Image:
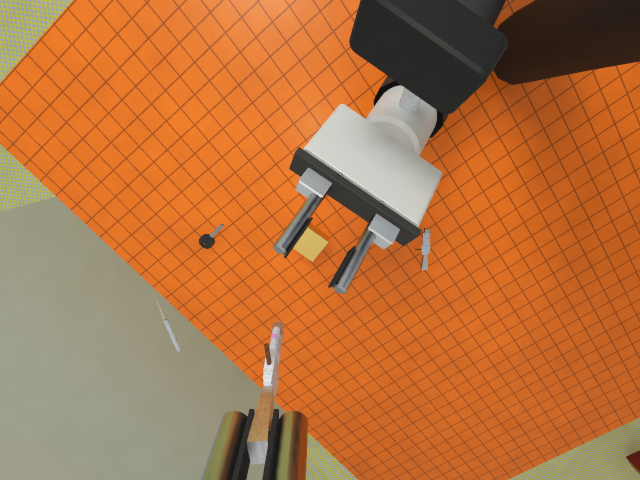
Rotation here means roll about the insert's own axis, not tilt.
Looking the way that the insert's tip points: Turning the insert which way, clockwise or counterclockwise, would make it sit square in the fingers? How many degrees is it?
4.0 degrees clockwise
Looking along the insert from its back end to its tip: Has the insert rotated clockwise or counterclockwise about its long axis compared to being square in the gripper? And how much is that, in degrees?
4.0 degrees counterclockwise
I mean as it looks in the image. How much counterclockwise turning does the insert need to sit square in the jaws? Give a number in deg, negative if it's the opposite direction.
-4.0
